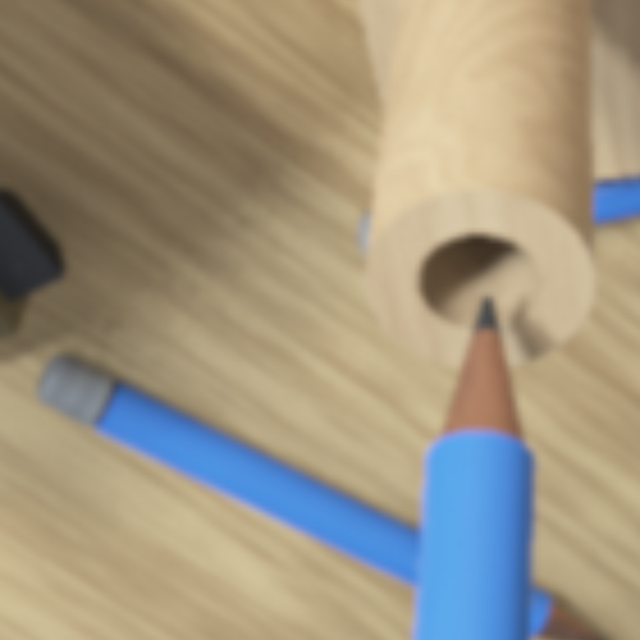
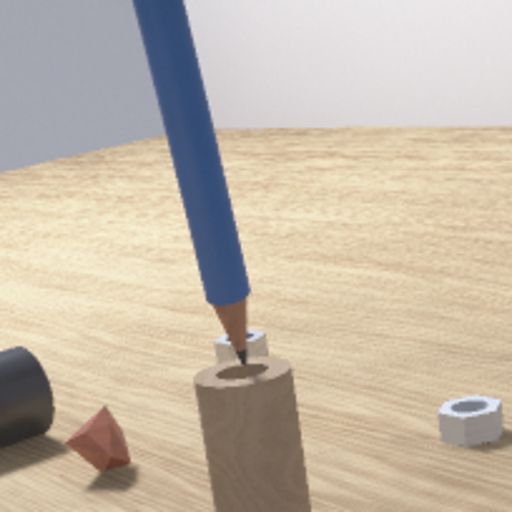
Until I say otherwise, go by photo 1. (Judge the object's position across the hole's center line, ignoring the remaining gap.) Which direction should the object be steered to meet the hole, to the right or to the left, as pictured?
It should be steered to the left.
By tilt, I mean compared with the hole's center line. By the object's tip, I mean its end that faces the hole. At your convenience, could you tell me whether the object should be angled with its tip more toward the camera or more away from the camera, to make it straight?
Away
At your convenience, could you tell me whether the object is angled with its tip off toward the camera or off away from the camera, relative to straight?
Toward
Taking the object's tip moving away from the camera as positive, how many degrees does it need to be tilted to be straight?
15°
